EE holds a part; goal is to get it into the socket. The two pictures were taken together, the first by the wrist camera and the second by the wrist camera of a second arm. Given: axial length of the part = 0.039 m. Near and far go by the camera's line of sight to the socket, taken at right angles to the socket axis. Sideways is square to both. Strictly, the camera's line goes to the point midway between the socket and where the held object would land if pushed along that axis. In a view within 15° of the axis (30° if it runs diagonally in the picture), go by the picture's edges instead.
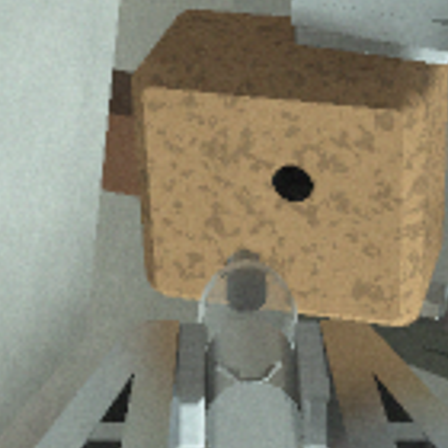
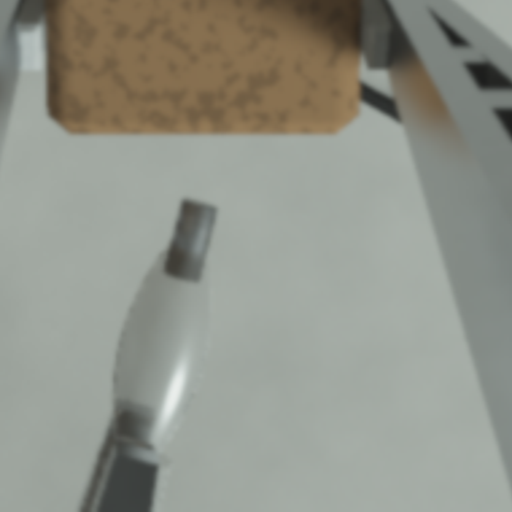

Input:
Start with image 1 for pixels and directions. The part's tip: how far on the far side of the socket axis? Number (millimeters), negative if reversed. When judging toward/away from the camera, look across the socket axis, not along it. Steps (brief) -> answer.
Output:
Image 1: tip at x=244, y=268, socket at x=292, y=183
Image 2: tip at x=200, y=203, socket at x=171, y=94
Let g be the gap along the axis, d the offset away from image 1's camera, and s the offset to the right in image 1
s ≈ -0.4 mm
In image 1 it looks 9.5 mm out along the axis: 0.54 g + 0.84 d = 9.5
In image 2 it looks 11.1 mm out along the axis: 0.95 g - 0.13 d + 0.3 s = 11.1
Solving: g = 12.3 mm, d = 3.4 mm
Final answer: +3.4
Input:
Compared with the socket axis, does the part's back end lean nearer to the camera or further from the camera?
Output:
Nearer
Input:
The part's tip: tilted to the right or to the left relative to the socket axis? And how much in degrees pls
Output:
9° left
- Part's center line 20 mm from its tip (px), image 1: x=248, y=338
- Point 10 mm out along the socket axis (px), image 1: x=267, y=232
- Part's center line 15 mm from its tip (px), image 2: x=162, y=349
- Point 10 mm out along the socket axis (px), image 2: x=171, y=188
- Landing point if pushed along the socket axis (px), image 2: x=200, y=88
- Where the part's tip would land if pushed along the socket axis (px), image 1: x=276, y=206
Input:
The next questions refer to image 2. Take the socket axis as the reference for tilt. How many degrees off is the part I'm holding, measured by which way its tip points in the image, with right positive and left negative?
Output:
15°
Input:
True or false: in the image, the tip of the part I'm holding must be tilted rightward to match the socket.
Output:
False
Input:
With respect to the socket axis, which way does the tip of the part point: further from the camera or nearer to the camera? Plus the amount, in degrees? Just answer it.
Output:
17° further
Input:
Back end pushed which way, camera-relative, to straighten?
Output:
Away from the camera.
